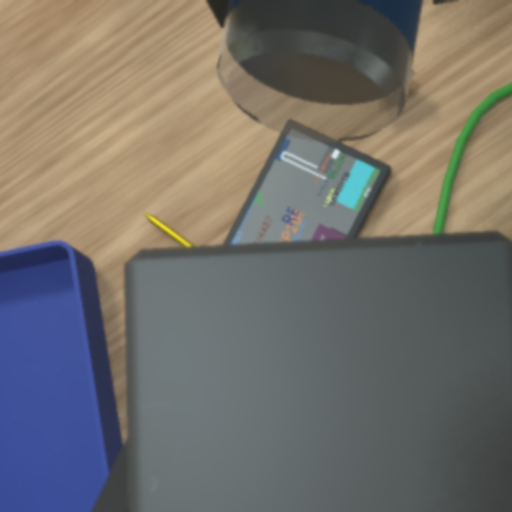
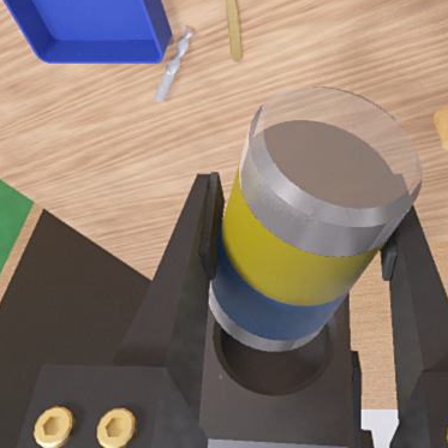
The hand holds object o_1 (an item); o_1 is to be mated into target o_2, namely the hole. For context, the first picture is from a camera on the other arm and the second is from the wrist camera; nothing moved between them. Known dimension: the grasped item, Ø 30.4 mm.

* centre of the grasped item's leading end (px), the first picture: (309, 101)
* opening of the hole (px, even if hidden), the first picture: (330, 296)
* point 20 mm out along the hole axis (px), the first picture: (324, 175)
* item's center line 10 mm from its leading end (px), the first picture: (319, 43)
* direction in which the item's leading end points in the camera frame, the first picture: [-0.17, 0.98, -0.12]
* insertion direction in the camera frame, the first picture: [0.05, 0.99, -0.10]
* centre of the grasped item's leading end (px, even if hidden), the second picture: (268, 291)
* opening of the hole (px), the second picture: (275, 331)
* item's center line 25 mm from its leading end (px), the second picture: (295, 237)
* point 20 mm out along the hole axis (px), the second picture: (276, 300)
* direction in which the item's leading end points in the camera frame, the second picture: [-0.24, 0.62, 0.74]
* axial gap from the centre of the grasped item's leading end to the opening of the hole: 31 mm
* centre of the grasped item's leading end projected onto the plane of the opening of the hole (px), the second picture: (268, 340)
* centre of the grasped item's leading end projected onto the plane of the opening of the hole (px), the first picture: (318, 293)
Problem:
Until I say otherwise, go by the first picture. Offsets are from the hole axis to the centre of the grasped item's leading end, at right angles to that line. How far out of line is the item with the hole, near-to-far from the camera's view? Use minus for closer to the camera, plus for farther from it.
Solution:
-3 mm
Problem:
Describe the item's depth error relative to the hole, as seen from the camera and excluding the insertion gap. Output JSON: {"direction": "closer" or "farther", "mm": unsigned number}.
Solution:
{"direction": "closer", "mm": 3}
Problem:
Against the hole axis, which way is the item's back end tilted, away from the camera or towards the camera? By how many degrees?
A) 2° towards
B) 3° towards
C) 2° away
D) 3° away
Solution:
C
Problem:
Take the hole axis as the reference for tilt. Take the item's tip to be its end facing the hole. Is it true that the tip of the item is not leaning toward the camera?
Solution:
No
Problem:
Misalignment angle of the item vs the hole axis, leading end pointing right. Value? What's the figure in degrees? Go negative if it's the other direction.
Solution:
-12
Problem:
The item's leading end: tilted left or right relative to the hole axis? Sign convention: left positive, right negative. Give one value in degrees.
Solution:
12
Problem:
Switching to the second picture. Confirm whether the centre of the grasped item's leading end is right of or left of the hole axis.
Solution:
left
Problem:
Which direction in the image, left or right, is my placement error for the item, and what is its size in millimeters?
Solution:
Left, 2 mm
